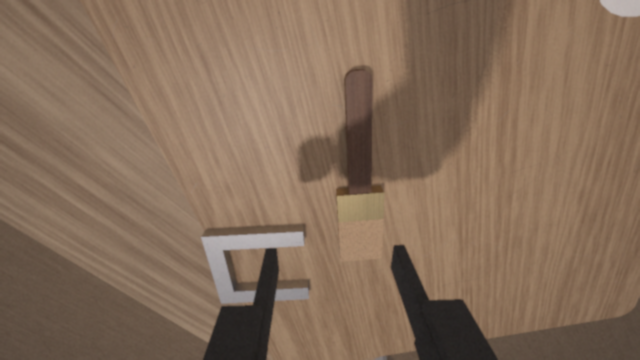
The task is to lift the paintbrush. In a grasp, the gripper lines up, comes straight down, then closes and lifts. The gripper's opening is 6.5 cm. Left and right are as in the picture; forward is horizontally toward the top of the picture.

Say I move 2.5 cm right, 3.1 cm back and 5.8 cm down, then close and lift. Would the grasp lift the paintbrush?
No
